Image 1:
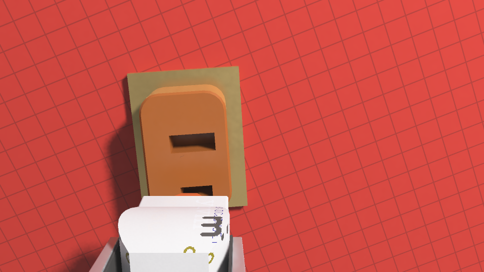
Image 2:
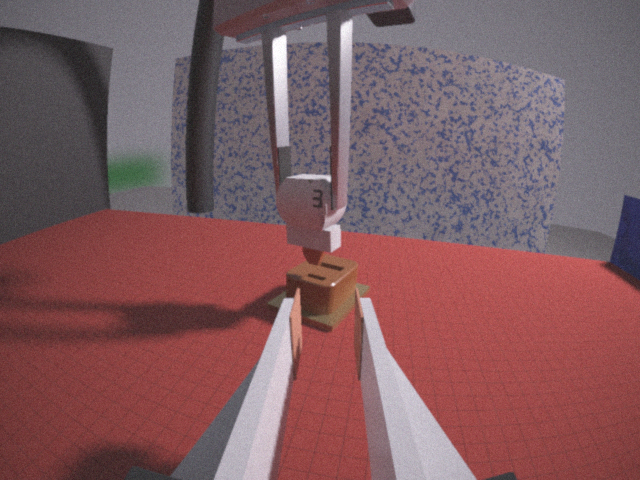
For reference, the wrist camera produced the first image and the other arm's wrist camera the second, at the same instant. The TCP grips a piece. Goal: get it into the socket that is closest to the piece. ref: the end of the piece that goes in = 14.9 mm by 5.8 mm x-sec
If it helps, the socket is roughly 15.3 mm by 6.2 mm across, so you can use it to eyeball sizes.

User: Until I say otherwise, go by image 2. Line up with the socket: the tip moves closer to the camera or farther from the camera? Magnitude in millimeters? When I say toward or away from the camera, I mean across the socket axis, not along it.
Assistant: closer, 2.9 mm
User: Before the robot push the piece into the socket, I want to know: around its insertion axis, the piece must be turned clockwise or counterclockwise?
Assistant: Counterclockwise
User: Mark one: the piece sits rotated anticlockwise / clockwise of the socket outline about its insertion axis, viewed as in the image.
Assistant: clockwise
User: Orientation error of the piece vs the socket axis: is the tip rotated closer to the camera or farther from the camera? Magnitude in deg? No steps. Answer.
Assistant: farther, 2.8°
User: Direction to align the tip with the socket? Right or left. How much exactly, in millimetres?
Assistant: right, 1.7 mm
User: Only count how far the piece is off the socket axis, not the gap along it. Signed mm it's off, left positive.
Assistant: 1.7 mm
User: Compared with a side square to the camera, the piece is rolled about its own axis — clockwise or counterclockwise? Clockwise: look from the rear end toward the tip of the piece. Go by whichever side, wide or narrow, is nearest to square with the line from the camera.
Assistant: clockwise
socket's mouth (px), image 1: [196, 192]
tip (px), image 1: [189, 196]
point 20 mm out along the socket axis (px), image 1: [194, 207]
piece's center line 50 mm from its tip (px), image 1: [175, 254]
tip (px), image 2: [314, 263]
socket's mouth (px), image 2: [315, 276]
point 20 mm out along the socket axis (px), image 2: [317, 251]
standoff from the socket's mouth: 9.0 mm
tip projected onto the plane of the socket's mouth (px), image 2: [313, 275]
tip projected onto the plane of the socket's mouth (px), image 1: [190, 189]
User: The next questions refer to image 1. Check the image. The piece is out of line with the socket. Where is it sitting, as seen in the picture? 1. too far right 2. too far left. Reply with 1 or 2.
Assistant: 2
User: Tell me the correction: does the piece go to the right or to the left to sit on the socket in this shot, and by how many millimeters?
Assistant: To the right, 3.2 millimeters
